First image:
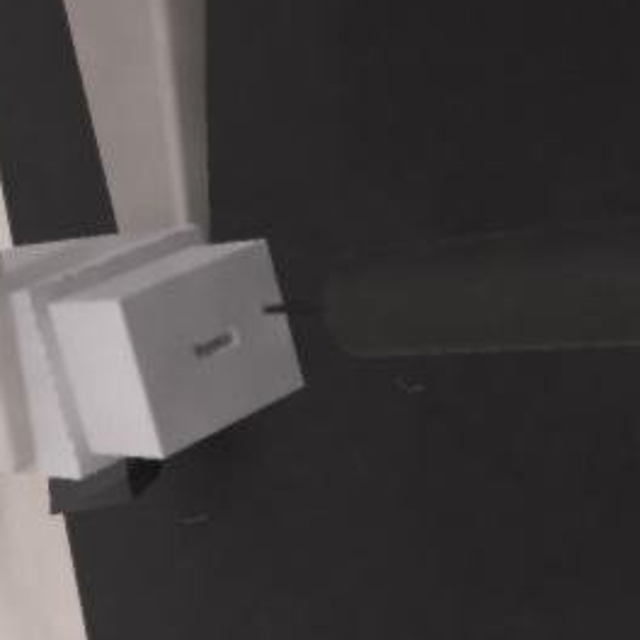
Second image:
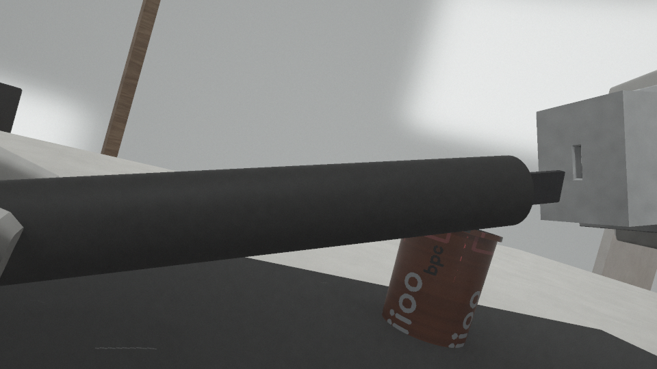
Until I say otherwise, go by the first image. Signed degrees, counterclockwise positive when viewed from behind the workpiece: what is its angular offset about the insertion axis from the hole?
-17
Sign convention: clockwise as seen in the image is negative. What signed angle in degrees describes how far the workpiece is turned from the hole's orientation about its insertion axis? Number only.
-17
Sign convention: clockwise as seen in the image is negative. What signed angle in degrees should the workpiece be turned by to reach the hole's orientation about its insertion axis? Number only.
17
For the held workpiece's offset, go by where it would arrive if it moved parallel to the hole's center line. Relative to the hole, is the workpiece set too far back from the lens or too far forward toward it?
Too far back from the lens, 2.1 mm.
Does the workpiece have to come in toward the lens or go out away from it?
in
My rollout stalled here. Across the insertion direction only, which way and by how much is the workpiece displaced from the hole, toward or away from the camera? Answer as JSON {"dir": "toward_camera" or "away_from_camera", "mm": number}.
{"dir": "away_from_camera", "mm": 2.1}
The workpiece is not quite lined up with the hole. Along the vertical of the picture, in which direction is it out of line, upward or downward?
Upward
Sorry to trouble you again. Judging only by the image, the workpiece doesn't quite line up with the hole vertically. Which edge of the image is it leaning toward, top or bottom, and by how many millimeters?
Top, 2.3 mm
